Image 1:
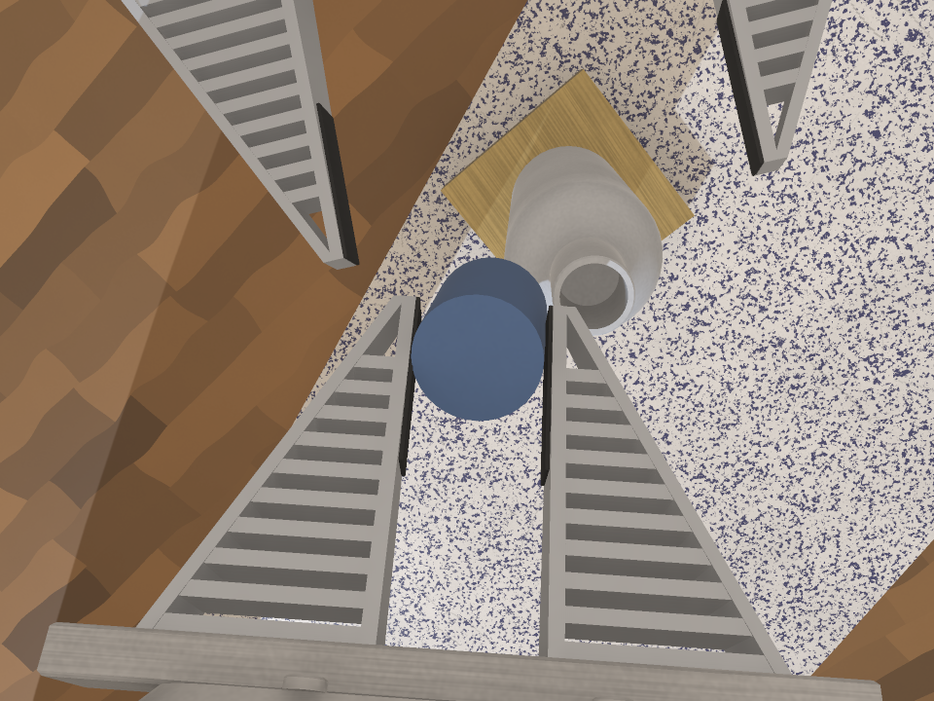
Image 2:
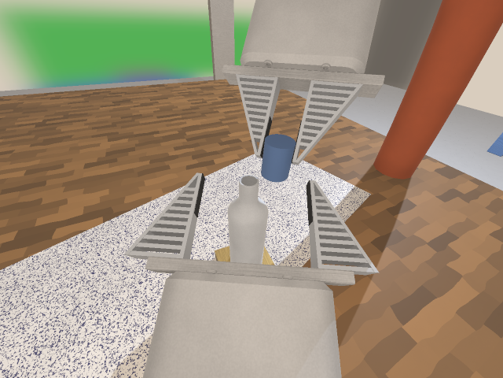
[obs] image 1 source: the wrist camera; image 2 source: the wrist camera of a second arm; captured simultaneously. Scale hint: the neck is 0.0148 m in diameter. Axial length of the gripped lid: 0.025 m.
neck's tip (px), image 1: [593, 296]
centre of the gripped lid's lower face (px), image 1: [491, 311]
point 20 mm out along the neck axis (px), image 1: [603, 329]
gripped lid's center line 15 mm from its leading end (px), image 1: [483, 338]
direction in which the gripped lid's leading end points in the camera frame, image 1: [0.11, -0.31, 0.94]
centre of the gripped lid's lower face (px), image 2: [274, 173]
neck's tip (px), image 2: [249, 180]
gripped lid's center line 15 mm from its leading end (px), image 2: [277, 154]
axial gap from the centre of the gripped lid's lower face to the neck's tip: 10.1 mm
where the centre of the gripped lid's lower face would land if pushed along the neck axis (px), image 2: [273, 185]
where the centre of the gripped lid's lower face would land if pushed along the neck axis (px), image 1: [493, 296]
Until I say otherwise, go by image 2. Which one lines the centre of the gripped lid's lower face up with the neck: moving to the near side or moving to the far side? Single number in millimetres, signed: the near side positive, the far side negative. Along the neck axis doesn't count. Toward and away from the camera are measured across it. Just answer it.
-3.4
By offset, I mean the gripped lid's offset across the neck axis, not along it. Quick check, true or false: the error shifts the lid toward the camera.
True
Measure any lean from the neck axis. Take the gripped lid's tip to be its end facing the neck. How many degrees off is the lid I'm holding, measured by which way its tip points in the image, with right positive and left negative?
-2°
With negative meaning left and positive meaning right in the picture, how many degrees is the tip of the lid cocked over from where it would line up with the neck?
-2°
